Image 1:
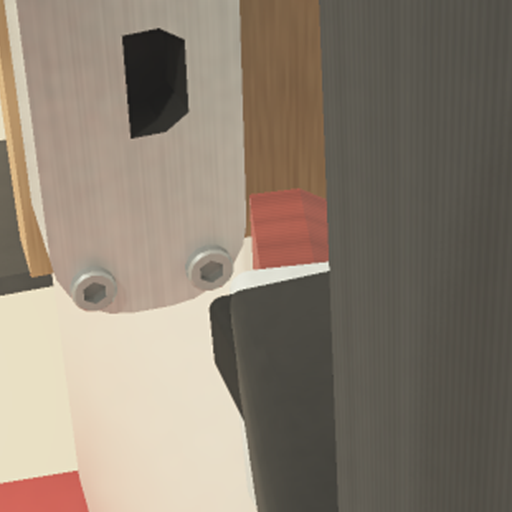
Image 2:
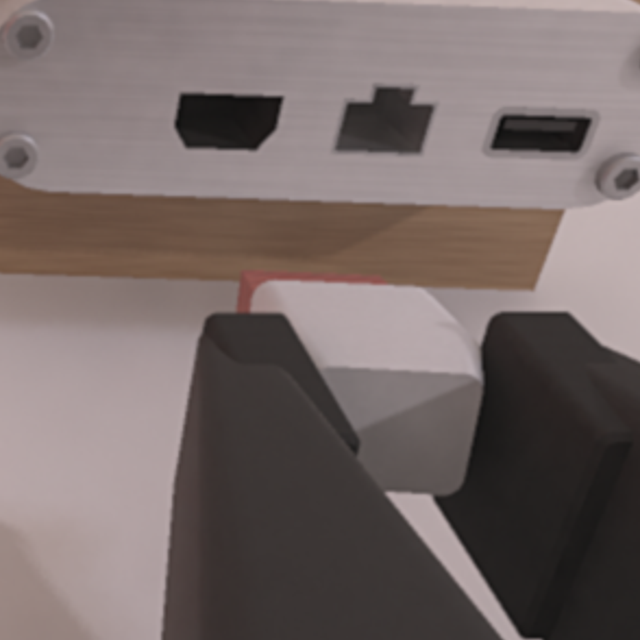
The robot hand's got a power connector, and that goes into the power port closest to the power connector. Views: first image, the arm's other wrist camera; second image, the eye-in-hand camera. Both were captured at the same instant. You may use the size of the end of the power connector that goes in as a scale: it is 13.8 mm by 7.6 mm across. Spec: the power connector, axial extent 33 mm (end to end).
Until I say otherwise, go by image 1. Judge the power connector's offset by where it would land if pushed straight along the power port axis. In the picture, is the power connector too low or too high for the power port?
It's too low in the picture.
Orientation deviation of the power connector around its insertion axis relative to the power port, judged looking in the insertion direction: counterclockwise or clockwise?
counterclockwise
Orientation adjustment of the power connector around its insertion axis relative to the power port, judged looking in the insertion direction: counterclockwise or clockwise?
clockwise
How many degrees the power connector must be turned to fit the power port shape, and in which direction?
2.3° clockwise
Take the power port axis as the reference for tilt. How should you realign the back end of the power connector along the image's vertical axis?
Tilt it up
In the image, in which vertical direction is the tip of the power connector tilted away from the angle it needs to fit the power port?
Up
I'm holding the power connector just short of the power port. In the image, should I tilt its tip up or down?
Down
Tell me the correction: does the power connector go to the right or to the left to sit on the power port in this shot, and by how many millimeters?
To the left, 3.9 millimeters
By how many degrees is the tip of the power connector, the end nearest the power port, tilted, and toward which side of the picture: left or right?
9.2° to the right
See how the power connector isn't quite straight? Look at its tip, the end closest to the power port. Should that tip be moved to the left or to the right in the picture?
Left
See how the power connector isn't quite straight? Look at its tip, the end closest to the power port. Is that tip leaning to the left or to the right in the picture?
Right
